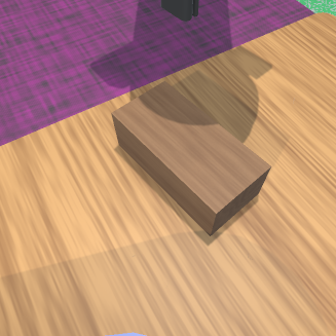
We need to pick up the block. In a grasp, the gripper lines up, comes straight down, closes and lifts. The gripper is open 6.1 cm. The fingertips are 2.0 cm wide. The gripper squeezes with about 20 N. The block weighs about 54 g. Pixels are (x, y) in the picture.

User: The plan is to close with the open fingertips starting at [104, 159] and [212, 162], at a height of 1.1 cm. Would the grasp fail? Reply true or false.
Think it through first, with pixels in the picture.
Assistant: Way in: a finger hits the block at [218, 129].
Answer: true
